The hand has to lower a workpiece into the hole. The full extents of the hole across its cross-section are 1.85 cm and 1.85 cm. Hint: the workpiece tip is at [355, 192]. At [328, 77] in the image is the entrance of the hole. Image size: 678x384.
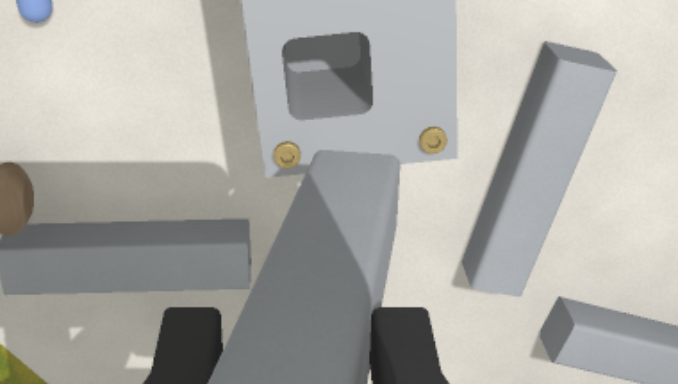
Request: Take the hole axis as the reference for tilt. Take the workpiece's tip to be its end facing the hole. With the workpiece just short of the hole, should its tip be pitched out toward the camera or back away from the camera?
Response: Out toward the camera
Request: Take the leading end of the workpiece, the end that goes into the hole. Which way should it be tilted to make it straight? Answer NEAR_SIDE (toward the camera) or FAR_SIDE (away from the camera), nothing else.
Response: NEAR_SIDE
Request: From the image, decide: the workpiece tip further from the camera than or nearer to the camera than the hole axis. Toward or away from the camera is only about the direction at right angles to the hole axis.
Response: further
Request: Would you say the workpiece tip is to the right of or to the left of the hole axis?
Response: right
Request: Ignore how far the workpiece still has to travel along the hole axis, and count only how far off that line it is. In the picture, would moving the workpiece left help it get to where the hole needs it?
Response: Yes
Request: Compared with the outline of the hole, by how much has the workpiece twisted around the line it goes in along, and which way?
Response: Clockwise, 5.6°.
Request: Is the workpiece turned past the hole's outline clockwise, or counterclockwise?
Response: clockwise
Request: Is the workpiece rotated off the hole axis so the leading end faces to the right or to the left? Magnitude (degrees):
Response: right, 11.4°
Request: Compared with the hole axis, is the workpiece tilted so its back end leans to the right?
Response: no
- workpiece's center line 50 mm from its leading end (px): [308, 343]
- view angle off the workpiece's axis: 25.3°
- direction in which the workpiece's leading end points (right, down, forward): [0.19, -0.42, 0.89]
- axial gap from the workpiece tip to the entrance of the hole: 29.4 mm
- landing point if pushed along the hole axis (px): [344, 129]
